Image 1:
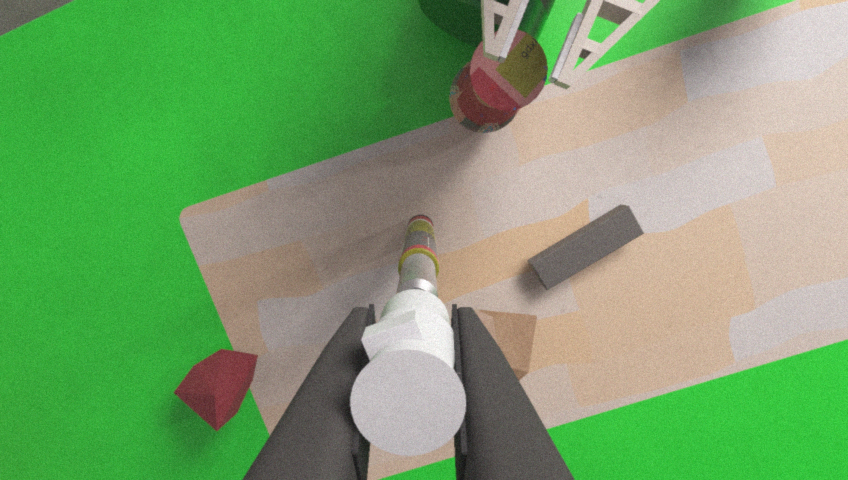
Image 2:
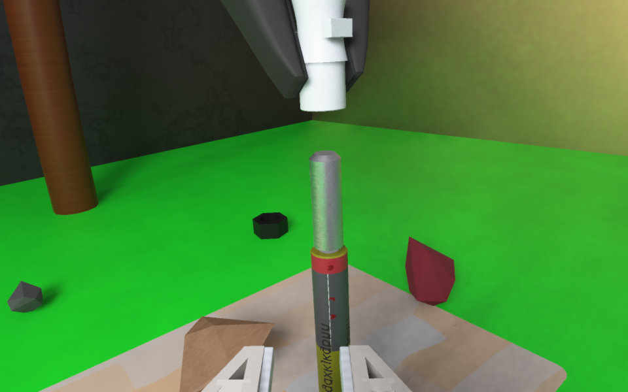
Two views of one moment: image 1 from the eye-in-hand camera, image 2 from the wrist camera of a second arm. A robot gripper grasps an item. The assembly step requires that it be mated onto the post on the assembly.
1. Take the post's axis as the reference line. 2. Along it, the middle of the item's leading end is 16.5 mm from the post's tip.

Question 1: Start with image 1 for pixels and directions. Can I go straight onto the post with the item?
Yes. It's lined up and straight, so push it straight on.
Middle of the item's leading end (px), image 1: (414, 322)
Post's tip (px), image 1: (416, 301)
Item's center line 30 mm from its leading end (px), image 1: (409, 382)
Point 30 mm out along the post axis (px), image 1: (414, 343)
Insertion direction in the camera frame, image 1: [0.00, -0.17, 0.99]
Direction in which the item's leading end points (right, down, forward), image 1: [0.01, -0.18, 0.98]
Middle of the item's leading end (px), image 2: (323, 108)
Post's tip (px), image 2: (324, 152)
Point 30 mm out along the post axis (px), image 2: (321, 70)
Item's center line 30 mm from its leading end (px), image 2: (319, 19)
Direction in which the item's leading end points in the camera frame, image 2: [0.05, 0.95, 0.31]
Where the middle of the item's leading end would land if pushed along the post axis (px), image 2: (325, 152)
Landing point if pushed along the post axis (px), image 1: (415, 301)
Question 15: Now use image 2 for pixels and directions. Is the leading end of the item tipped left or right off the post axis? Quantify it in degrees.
Left, 0.2°
